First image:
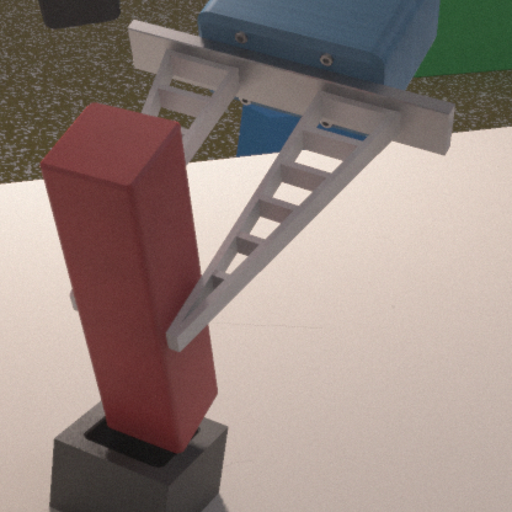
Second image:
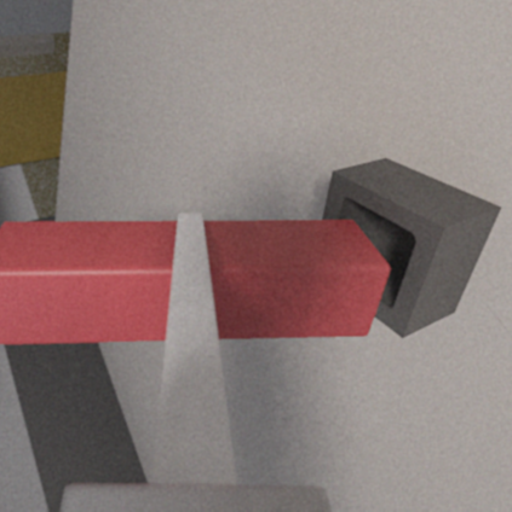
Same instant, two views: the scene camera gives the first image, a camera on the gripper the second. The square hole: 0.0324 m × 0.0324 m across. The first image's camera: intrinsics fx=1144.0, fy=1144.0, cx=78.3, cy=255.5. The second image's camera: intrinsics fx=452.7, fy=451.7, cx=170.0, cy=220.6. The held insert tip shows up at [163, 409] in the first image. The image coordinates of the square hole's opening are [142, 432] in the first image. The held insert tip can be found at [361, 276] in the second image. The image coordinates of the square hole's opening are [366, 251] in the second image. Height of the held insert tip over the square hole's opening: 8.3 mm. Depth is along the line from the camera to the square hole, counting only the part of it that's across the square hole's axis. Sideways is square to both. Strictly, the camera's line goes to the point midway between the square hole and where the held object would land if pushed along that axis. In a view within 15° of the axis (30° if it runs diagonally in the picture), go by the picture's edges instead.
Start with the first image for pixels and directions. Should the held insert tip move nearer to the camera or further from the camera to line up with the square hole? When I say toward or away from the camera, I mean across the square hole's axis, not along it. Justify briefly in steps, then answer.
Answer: The first image: tip at [163, 409], square hole at [142, 432]
The second image: tip at [361, 276], square hole at [366, 251]
Let g be the gap along the axis, d the offset away from the first image's camera, and s the offset to the right in the first image
s ≈ 6.6 mm
In the first image it looks 9.1 mm out along the axis: 0.84 g + 0.54 d = 9.1
In the second image it looks 5.0 mm out along the axis: 0.71 g - 0.66 d + 0.26 s = 5.0
Solving: g = 8.3 mm, d = 3.9 mm
Final answer: Nearer
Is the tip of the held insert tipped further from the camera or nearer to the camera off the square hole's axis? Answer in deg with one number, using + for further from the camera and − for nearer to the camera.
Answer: 22
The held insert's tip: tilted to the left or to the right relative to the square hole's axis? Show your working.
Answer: Tip at [163, 409]
50 mm back along its center line: [145, 321]
If it were straight, that would be at [177, 288]
The difference has a component of 27.6 px to the left
At about 2.91 px/mm, that's 27.6 / 2.91 = 9.5 mm
Its tail end leans asin(9.5 / 50) = 11° that way, so its tip points to the right
Final answer: Right
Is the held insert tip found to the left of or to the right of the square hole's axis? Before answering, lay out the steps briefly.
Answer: Tip at [163, 409], square hole at [142, 432]
Gap along the axis ≈ 8.3 mm
Pushed straight in, it lands at [161, 428]
Its miss has a component of 17.7 px to the right
Scale that way ≈ 2.7 px/mm
Offset = 17.7 / 2.7 = 6.6 mm
Final answer: Right
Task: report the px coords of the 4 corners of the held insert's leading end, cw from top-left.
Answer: [147, 368], [216, 392], [180, 453], [109, 426]
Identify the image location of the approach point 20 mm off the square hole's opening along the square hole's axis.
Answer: [147, 385]
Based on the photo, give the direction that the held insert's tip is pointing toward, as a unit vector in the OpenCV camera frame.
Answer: [0.17, 0.69, 0.70]
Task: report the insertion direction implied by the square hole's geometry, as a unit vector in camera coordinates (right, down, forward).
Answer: [-0.07, 0.91, 0.41]
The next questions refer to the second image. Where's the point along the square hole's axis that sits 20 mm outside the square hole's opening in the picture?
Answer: [326, 266]
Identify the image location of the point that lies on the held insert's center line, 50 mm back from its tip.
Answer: [224, 278]
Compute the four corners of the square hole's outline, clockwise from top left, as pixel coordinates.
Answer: [342, 196], [416, 236], [390, 310], [326, 263]
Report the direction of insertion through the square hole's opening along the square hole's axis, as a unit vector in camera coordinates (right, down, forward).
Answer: [0.88, -0.23, 0.41]
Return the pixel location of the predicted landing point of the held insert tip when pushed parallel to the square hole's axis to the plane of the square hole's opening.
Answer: [377, 269]
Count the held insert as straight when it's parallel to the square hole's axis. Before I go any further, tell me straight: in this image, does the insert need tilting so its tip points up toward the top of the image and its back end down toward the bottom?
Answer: Yes
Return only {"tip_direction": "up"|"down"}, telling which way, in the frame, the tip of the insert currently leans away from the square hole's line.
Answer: {"tip_direction": "down"}
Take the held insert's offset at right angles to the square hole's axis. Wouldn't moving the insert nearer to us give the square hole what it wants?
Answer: No
